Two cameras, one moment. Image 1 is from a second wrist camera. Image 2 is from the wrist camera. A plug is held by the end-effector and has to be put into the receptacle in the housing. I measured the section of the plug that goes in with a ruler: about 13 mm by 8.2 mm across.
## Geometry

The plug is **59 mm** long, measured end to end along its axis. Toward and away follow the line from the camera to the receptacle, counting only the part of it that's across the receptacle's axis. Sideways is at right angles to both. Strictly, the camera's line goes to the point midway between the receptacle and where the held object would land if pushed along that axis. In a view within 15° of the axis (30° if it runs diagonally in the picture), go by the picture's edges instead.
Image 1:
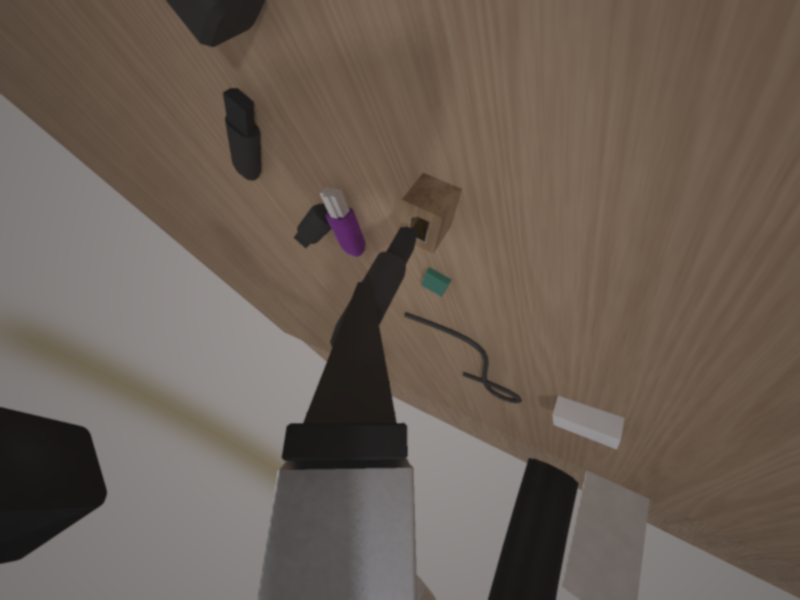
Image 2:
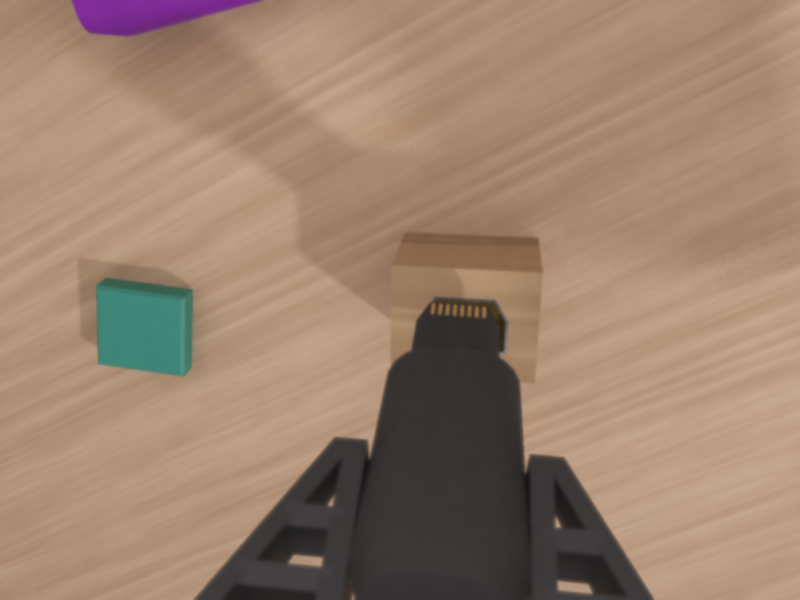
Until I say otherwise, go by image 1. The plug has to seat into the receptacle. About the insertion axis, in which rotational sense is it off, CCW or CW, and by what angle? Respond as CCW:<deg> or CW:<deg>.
CW:1.9
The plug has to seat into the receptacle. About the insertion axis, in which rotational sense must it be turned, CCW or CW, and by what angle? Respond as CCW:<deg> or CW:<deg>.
CCW:1.9
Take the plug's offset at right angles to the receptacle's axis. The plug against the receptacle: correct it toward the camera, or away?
toward the camera
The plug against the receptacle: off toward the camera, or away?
away
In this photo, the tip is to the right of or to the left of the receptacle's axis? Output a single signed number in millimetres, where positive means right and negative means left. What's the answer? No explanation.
-1.7
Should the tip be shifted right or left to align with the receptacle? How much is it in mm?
1.7 mm right
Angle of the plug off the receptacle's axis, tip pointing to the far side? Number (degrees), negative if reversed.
3.1
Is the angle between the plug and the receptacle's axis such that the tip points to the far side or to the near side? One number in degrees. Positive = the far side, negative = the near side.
3.1
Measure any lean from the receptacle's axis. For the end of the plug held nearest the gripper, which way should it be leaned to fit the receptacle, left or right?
left
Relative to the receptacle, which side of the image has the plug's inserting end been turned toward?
Left
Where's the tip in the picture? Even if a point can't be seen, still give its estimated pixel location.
(407, 236)
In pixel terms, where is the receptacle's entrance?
(418, 228)
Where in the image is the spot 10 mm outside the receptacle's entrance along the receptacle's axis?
(407, 243)
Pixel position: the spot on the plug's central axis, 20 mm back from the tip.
(389, 269)
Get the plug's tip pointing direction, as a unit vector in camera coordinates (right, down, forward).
[0.40, -0.79, 0.46]
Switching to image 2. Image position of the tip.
(457, 327)
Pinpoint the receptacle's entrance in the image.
(464, 325)
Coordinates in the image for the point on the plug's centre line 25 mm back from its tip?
(450, 416)
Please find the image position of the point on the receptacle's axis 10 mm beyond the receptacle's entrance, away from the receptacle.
(461, 349)
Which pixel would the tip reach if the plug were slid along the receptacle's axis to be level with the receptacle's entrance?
(459, 313)
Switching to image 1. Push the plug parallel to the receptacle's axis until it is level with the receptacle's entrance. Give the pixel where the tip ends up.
(414, 228)
